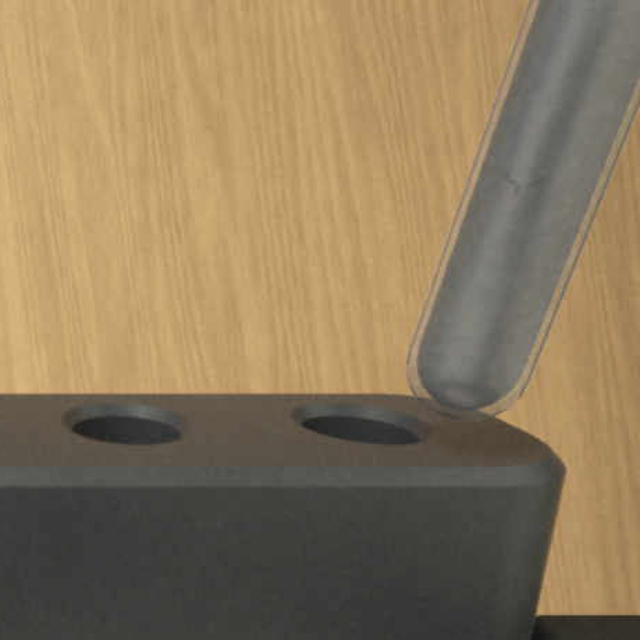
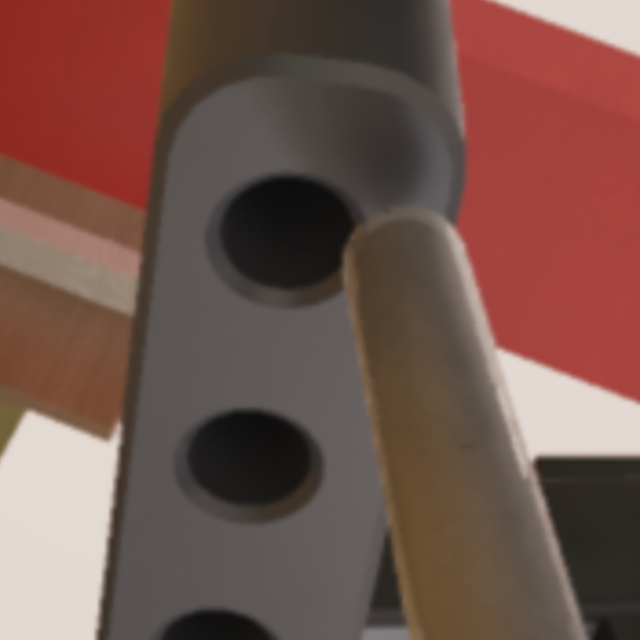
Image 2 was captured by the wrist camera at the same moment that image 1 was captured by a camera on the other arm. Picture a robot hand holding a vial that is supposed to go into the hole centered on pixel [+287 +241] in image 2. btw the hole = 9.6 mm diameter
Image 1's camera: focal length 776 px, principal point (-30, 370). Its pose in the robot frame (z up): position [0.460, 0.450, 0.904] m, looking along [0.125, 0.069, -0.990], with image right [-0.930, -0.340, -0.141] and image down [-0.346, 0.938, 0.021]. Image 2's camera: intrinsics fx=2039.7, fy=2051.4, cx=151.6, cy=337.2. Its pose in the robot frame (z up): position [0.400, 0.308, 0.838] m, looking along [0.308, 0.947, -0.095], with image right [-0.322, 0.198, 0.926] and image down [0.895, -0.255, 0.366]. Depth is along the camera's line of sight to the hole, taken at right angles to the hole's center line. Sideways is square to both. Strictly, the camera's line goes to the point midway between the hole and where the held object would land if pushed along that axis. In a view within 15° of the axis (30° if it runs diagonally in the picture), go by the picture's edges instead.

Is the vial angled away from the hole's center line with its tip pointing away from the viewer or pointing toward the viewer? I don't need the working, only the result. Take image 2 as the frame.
away

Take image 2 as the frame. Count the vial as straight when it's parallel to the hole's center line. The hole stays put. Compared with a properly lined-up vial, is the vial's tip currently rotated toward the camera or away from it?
The tip is rotated 9° away from the camera.

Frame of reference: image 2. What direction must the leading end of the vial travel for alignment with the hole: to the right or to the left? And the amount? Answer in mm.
left, 8 mm

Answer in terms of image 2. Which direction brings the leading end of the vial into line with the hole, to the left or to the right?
left

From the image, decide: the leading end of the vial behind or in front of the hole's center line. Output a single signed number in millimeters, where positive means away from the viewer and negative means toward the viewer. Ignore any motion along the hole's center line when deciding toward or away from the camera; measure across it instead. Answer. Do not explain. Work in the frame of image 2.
-2

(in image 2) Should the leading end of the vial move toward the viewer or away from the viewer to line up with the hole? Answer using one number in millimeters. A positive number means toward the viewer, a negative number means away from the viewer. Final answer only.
-2

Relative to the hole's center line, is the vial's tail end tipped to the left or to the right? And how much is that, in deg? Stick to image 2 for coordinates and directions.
right, 4°

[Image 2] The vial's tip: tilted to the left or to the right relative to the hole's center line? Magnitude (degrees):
left, 4°
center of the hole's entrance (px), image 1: (360, 422)
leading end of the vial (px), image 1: (448, 416)
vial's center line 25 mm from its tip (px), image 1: (571, 83)
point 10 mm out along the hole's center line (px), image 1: (375, 311)
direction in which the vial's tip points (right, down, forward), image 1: [-0.16, 0.94, 0.30]
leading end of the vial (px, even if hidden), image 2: (398, 242)
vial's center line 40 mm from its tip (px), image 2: (480, 573)
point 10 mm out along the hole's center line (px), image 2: (285, 325)
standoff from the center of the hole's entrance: 3 mm
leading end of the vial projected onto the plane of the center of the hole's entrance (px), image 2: (397, 218)
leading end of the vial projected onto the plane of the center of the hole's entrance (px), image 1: (442, 451)

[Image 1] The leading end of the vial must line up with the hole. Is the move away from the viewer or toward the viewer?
away

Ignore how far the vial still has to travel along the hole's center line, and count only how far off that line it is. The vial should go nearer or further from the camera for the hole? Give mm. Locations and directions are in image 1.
Further, 5 mm.
